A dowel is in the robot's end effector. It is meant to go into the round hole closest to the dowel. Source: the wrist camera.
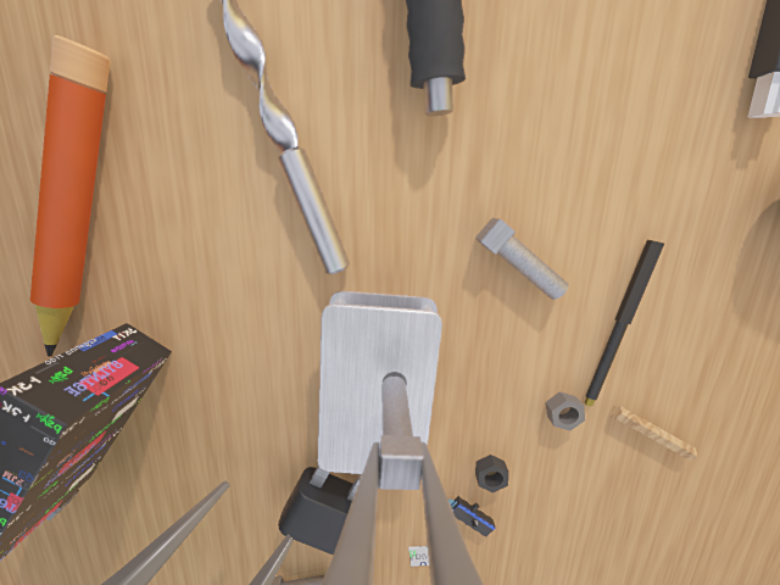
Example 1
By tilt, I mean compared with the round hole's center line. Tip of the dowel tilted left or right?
Left
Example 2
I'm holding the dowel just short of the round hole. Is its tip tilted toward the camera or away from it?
Toward the camera.
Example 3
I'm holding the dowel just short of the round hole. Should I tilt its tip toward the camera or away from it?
Away from the camera.
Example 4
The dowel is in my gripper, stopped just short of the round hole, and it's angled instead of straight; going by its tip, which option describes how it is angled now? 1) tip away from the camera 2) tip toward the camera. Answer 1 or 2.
2
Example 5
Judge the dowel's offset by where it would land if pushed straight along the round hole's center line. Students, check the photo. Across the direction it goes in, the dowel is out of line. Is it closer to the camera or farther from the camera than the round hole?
Closer
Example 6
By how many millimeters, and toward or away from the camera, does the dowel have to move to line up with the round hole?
4 mm away from the camera.
